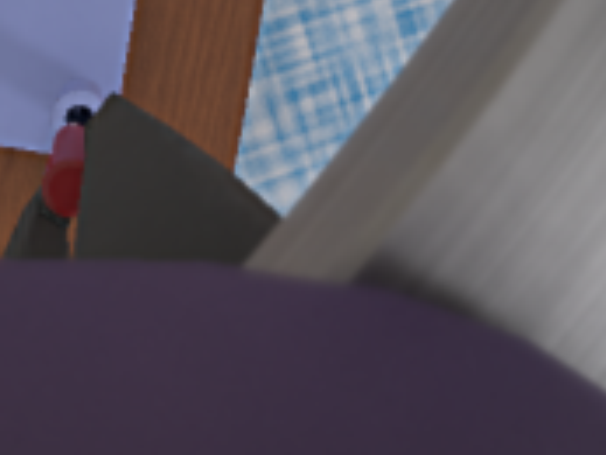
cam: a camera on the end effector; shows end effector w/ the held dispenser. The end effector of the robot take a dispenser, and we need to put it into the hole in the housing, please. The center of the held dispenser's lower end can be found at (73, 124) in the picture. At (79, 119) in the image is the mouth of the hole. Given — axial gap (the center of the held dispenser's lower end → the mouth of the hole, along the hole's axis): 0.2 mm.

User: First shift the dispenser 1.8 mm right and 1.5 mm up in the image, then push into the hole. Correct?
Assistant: Not yet. Swing the dispenser's back end 2.5° down in the image, pivoting on its leading end. Then make that move, and push it straight in.
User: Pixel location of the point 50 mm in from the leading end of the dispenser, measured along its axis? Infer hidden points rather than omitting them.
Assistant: (72, 141)
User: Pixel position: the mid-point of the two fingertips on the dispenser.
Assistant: (77, 158)
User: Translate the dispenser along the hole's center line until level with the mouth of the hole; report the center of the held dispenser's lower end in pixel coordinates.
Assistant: (73, 124)
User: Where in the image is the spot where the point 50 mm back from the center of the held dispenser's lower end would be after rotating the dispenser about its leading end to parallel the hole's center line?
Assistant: (69, 151)
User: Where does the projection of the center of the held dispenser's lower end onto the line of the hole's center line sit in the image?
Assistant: (79, 119)
